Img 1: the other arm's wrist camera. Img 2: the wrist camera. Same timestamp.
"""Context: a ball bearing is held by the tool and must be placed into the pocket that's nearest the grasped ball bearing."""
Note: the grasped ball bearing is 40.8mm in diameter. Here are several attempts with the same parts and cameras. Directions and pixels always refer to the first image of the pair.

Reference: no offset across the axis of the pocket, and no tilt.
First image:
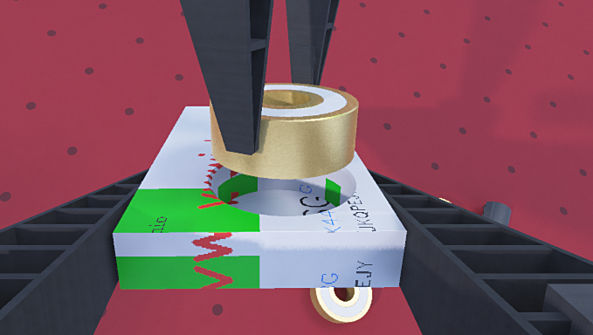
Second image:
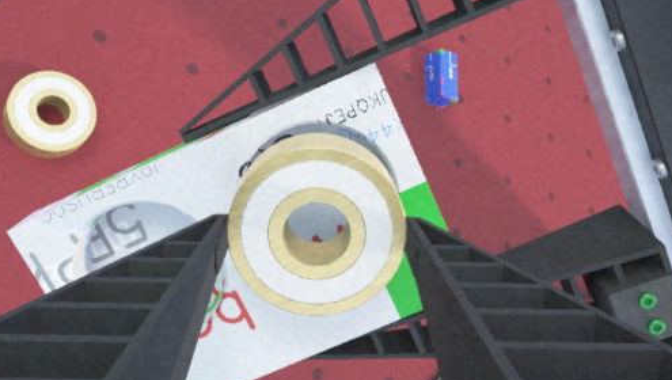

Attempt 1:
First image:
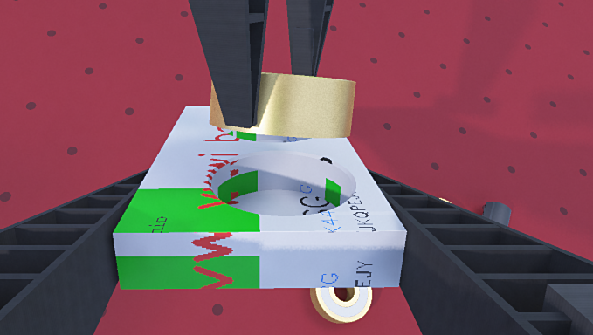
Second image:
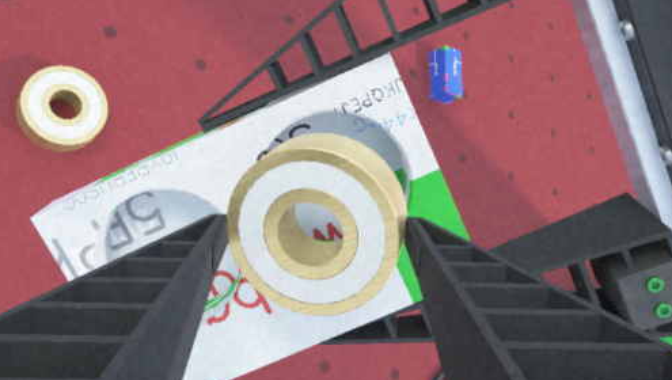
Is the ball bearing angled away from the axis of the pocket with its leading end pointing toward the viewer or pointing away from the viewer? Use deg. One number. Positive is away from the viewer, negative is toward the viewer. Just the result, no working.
-13
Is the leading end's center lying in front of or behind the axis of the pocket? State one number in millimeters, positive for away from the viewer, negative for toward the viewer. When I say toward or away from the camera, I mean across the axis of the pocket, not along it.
+2.8
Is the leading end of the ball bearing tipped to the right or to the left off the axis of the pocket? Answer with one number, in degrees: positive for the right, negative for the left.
-4
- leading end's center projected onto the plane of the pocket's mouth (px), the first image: (278, 173)
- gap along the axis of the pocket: 14.7 mm
